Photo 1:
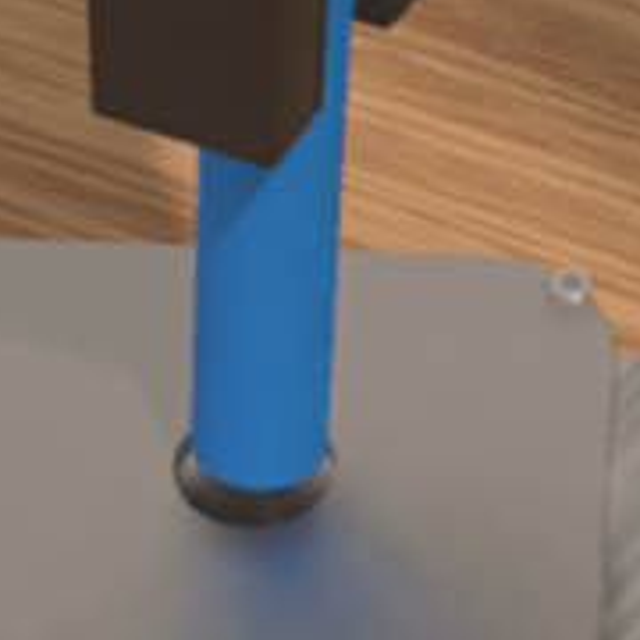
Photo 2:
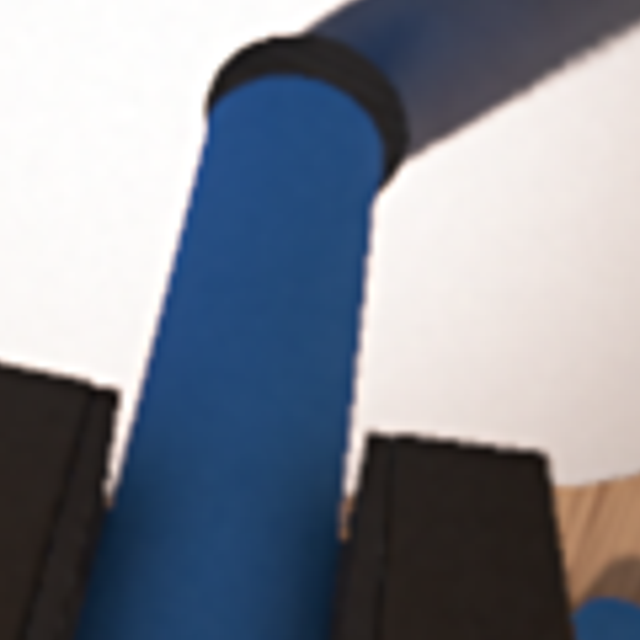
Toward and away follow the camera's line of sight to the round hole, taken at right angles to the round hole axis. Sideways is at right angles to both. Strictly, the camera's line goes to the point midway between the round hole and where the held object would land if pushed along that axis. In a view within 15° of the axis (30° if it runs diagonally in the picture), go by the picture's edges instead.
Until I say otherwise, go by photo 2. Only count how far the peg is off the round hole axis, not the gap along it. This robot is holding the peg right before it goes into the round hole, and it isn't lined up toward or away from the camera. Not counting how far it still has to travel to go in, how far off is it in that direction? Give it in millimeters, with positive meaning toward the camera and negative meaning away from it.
-0.7 mm
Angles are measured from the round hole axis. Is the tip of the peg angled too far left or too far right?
Too far left
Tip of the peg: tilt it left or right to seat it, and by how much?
Right by 10°
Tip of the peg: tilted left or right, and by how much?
Left by 10°
